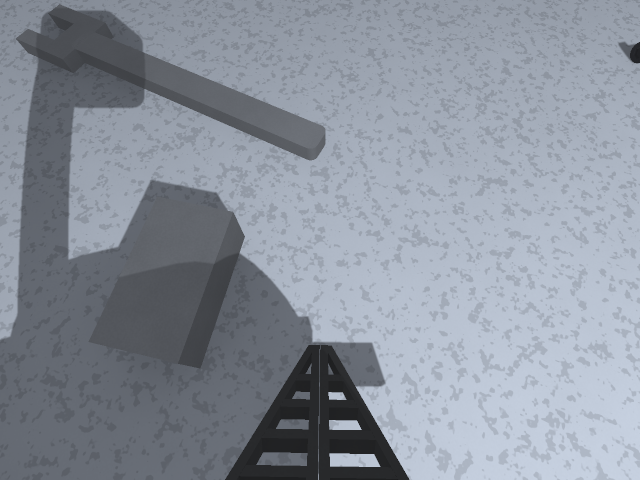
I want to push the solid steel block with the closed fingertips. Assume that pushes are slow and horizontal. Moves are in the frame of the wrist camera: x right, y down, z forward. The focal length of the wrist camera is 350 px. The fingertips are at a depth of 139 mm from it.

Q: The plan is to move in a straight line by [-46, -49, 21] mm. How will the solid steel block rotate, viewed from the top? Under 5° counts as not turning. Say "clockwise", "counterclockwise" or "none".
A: counterclockwise

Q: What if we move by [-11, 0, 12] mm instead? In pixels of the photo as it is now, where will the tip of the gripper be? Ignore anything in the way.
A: [295, 340]

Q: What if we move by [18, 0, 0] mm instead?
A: [364, 349]

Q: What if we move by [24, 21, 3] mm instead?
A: [380, 400]
